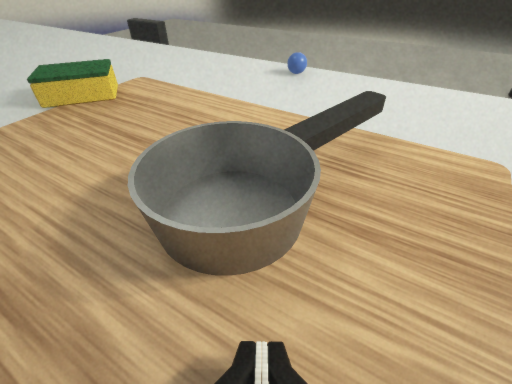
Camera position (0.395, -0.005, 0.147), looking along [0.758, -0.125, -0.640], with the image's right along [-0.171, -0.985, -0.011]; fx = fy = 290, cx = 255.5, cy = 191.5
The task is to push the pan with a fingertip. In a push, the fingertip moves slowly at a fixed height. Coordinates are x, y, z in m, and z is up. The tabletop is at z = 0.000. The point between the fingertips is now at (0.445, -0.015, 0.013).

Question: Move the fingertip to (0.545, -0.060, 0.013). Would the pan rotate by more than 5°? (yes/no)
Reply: yes
